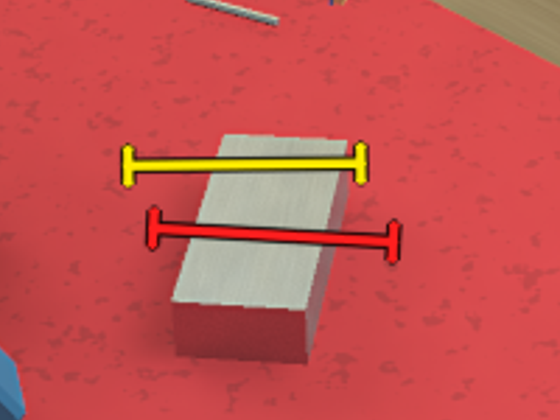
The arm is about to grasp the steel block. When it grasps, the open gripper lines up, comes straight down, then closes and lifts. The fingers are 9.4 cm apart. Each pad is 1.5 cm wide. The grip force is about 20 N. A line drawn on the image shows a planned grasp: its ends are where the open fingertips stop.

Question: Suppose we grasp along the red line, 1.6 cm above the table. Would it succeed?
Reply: Yes.
